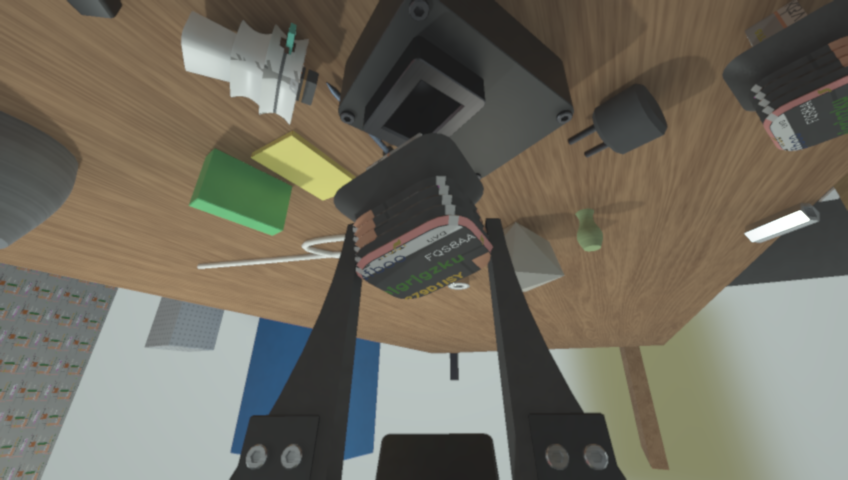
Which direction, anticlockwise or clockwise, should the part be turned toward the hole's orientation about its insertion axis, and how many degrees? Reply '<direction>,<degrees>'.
anticlockwise,25

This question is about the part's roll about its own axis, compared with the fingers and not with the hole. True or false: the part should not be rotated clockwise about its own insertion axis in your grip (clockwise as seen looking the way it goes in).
False

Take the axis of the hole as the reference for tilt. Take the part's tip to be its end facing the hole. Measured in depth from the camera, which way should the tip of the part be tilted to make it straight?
Toward the camera

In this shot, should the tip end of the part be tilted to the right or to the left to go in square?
It should be tilted to the right.

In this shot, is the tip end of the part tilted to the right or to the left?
It's tilted to the left.

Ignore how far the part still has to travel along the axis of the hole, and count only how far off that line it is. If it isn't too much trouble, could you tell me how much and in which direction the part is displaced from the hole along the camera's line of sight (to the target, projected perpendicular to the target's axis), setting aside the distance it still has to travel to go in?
2 mm away from the camera

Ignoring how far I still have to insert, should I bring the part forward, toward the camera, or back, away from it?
I should bring it forward.

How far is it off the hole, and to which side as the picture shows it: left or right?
6 mm to the left

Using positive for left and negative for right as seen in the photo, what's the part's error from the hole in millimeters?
+6 mm
